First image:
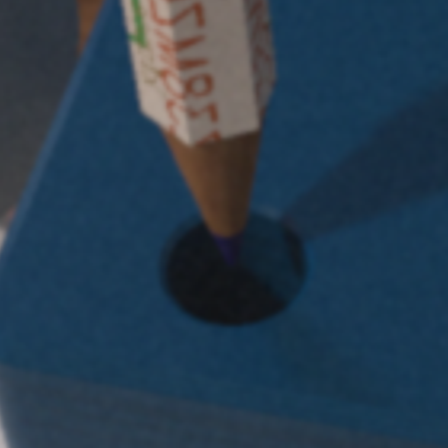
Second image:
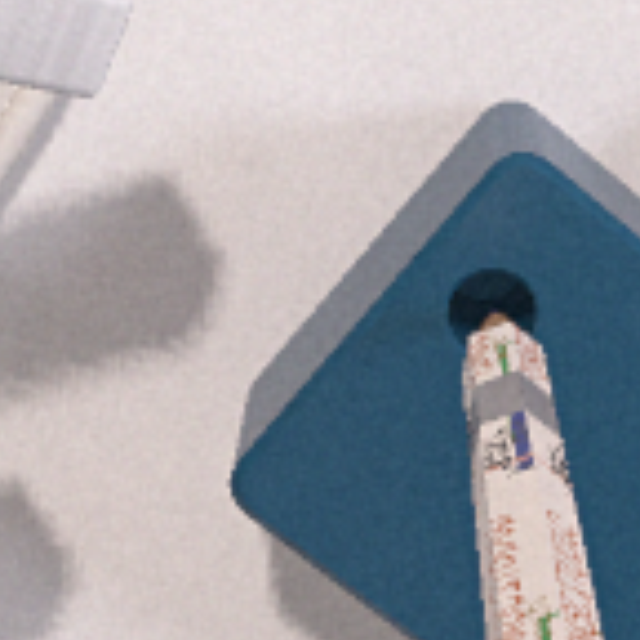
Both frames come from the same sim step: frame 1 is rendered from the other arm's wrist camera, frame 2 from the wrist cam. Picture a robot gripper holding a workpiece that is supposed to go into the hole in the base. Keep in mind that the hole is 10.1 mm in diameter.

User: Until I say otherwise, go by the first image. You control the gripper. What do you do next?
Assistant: It's lined up and straight, so guide it straight in.
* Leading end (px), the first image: (232, 259)
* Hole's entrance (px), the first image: (236, 263)
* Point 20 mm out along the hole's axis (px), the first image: (210, 73)
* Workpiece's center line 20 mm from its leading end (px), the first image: (205, 68)
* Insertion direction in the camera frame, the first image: [0.05, 0.62, 0.78]
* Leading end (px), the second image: (495, 314)
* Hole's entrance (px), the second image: (492, 314)
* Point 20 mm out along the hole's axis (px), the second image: (499, 369)
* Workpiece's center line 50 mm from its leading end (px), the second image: (518, 470)
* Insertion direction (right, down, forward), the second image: [-0.06, -0.29, 0.96]
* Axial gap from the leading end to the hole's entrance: 0.2 mm
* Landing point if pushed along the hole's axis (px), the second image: (495, 313)
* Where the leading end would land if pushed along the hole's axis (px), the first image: (232, 261)
